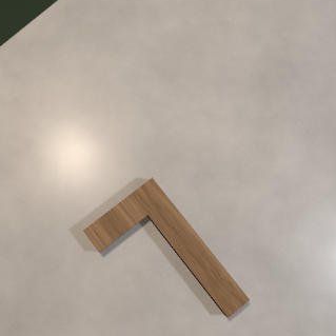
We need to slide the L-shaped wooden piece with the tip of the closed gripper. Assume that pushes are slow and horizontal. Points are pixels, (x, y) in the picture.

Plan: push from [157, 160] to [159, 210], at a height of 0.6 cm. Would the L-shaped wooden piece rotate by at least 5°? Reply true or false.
true
